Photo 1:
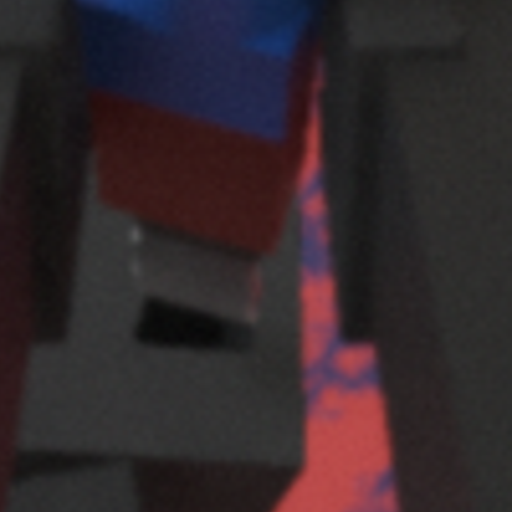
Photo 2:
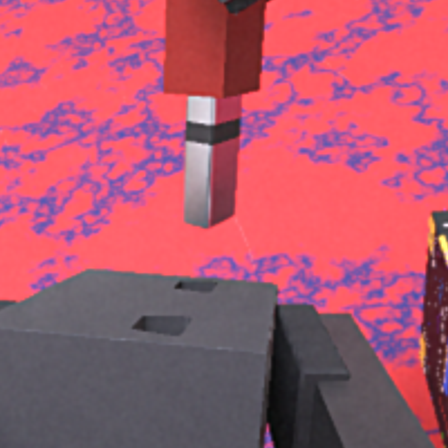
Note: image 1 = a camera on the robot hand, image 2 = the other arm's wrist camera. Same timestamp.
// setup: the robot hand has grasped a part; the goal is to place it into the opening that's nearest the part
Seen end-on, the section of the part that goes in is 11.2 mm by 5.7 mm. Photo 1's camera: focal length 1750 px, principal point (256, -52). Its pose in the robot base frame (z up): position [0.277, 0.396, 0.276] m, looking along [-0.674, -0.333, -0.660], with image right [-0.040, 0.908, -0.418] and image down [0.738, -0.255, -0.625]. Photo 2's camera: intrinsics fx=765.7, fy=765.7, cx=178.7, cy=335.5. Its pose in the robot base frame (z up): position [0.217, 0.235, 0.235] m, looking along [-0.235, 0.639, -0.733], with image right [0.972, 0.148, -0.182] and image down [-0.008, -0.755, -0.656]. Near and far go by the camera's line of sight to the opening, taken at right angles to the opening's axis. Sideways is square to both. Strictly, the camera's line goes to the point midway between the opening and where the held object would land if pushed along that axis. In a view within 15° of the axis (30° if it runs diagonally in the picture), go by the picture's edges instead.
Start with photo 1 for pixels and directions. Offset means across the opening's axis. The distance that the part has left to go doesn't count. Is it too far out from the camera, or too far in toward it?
Too far in toward the camera, 1.8 mm.
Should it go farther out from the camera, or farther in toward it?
Farther out from the camera, 1.8 mm.
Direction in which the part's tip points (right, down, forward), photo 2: [-0.03, 0.92, 0.40]
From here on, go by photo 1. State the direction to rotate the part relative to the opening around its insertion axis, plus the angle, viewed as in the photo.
counterclockwise, 18°
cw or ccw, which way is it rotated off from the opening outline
cw
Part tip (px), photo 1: (204, 281)
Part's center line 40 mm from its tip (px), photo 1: (205, 51)
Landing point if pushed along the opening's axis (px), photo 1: (182, 330)
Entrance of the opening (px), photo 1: (196, 317)
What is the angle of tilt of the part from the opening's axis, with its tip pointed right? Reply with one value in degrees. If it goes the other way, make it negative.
10
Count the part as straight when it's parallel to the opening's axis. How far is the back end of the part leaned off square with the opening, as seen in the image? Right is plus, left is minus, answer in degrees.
-10°
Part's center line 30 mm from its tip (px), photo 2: (216, 24)
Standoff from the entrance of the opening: 11.3 mm
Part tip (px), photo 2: (207, 220)
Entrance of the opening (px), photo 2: (195, 285)
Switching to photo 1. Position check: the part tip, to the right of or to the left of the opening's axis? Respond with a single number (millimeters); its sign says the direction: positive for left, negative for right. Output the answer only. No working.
0.7
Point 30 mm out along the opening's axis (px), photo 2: (207, 102)
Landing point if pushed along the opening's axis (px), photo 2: (203, 287)
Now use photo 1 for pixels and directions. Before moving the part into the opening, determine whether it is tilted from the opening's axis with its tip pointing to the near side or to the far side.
Far side
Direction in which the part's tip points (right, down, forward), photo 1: [-0.03, 0.57, 0.82]
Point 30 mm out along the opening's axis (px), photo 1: (262, 175)
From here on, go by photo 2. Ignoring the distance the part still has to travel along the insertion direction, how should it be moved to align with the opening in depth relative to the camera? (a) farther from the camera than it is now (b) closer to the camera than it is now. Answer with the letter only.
a
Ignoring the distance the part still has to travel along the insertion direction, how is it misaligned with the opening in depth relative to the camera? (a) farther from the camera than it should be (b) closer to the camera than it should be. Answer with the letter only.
b
